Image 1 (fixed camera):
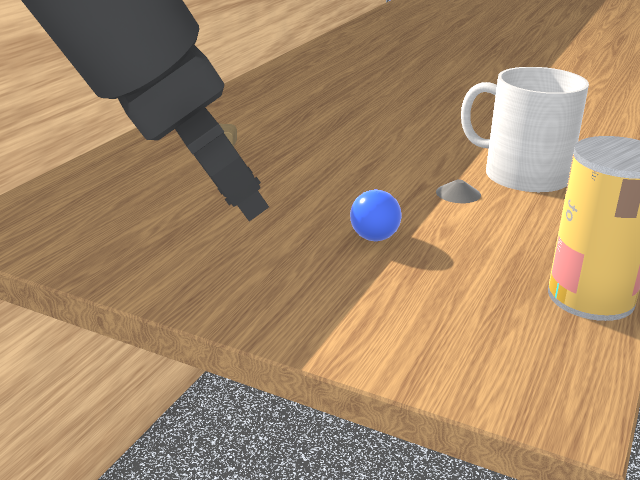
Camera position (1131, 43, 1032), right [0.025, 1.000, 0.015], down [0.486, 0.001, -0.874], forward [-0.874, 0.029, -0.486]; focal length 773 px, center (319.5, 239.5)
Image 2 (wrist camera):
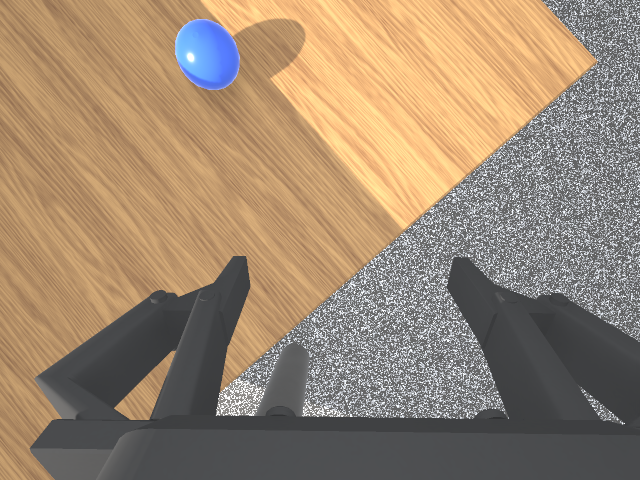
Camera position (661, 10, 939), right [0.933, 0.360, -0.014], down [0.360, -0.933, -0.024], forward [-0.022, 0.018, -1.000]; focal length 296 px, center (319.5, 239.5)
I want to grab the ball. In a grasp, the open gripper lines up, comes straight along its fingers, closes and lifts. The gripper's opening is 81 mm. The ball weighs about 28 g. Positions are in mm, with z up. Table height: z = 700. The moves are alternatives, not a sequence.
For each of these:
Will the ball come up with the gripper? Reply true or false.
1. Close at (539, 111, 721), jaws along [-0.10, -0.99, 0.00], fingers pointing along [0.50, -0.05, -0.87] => true
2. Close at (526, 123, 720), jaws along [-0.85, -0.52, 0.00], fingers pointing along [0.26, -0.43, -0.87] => true
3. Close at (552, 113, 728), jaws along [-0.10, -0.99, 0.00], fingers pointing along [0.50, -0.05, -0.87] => false
